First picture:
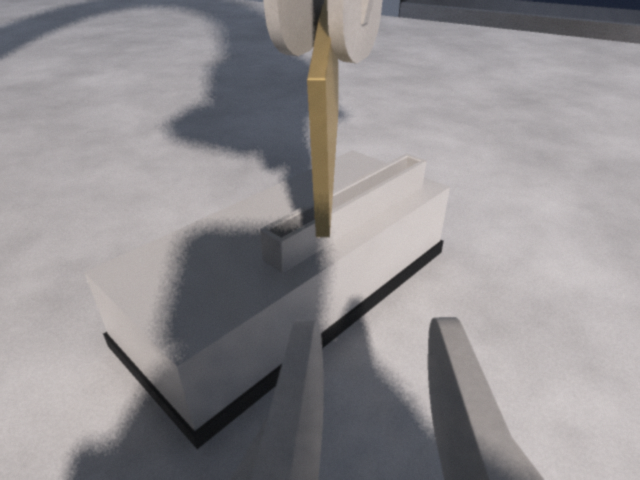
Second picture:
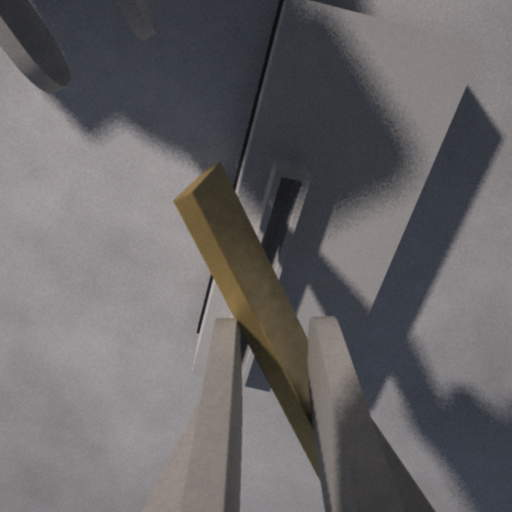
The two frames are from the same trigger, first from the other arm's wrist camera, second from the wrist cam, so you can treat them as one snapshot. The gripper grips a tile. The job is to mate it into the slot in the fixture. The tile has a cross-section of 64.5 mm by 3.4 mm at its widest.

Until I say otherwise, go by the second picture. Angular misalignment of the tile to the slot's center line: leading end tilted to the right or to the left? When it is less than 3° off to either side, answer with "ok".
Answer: ok

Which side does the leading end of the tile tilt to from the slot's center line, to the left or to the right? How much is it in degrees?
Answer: 2° right

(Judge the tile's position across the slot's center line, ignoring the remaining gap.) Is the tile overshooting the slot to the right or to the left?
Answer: right

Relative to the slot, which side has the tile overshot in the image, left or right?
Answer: Right

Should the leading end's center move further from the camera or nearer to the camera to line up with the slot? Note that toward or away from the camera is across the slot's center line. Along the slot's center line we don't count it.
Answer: further

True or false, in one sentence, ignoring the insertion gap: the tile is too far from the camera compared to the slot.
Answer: False, it is not too far from the camera.

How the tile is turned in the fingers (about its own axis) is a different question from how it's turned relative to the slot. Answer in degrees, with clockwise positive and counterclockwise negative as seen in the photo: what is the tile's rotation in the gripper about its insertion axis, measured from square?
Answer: -24°

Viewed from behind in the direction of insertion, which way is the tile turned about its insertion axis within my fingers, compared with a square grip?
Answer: Anticlockwise

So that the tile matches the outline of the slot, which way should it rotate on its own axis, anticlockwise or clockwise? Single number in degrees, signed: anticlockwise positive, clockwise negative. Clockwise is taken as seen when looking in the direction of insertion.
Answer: -40

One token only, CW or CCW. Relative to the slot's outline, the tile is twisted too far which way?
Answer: CCW

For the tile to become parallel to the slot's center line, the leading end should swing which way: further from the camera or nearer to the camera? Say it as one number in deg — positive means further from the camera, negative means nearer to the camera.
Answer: -8

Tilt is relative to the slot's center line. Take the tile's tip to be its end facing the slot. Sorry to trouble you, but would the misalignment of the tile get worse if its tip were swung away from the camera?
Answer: Yes
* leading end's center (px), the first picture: (329, 162)
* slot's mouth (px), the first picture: (353, 190)
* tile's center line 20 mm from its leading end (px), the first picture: (327, 96)
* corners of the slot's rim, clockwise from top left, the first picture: (268, 229), (407, 156), (419, 160), (281, 236)
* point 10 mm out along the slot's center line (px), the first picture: (355, 161)
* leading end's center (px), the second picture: (273, 285)
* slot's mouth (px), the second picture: (257, 292)
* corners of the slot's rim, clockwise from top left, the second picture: (281, 177), (302, 182), (238, 386), (221, 382)
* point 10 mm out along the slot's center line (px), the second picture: (257, 312)
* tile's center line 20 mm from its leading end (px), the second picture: (273, 322)
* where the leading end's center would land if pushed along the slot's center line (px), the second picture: (272, 261)
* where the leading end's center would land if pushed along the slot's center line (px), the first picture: (328, 200)
